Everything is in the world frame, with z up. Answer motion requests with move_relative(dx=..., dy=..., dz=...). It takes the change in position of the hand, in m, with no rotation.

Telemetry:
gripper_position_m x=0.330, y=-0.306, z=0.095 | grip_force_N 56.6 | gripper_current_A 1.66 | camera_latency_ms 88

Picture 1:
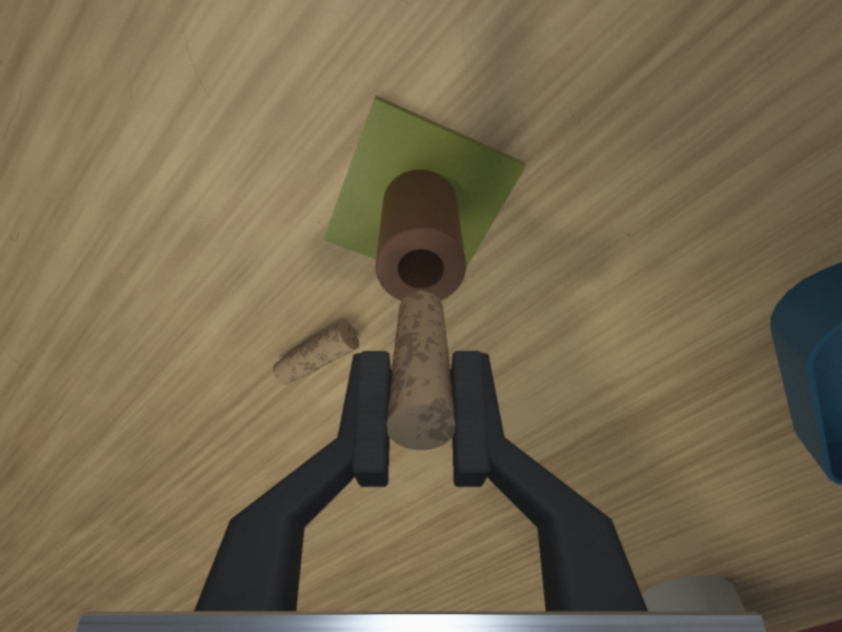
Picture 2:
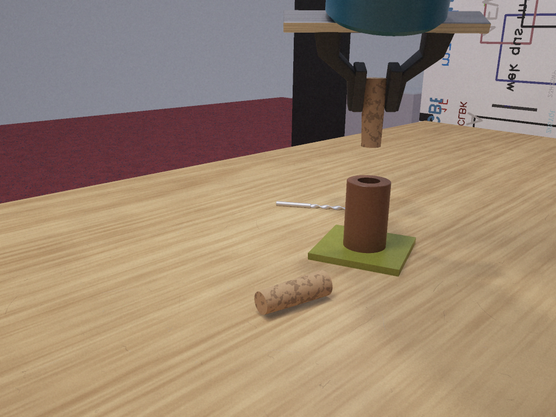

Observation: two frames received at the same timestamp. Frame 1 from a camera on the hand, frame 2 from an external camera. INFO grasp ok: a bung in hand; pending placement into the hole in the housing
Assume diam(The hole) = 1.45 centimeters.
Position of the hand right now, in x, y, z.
x=0.330, y=-0.306, z=0.095
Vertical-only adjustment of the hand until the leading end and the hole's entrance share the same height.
move_relative(dx=0.000, dy=0.000, dz=-0.022)
